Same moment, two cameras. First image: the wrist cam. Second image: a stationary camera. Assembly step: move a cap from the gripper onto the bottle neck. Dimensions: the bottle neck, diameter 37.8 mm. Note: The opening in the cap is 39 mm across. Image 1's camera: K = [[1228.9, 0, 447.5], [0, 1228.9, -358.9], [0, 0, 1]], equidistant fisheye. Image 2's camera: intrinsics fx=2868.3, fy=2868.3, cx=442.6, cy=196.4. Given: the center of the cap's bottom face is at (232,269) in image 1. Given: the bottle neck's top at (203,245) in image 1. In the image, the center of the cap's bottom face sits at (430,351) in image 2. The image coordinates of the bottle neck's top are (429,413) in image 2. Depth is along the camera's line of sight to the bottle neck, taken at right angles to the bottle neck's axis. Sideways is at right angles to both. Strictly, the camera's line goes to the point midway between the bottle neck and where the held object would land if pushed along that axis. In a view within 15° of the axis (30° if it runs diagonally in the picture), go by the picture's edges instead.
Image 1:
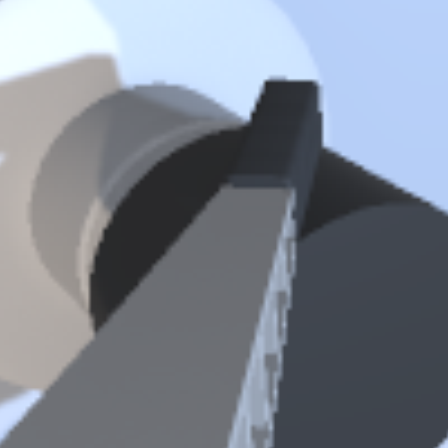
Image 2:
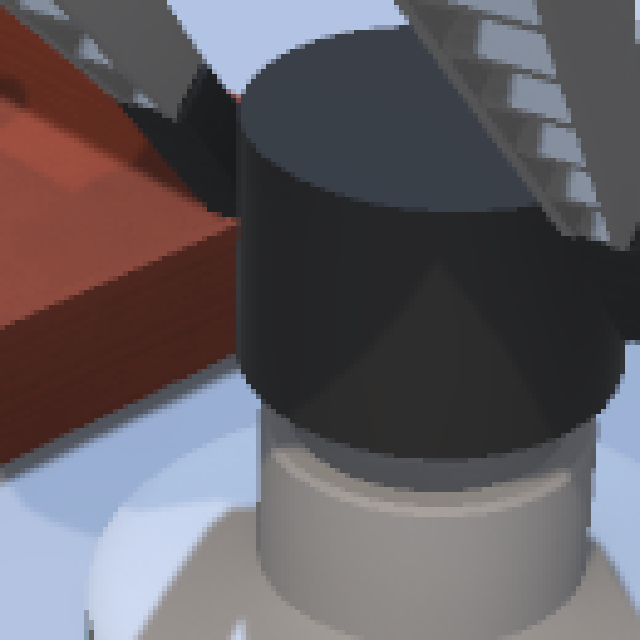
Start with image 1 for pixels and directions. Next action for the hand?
It's lined up and straight, so guide it straight on.
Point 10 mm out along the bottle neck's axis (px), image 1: (241,274)
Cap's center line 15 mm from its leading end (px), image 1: (294,315)
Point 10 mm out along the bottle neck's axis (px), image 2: (433,336)
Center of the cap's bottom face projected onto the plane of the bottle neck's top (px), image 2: (427,414)
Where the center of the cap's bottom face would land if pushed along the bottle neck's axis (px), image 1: (201,246)
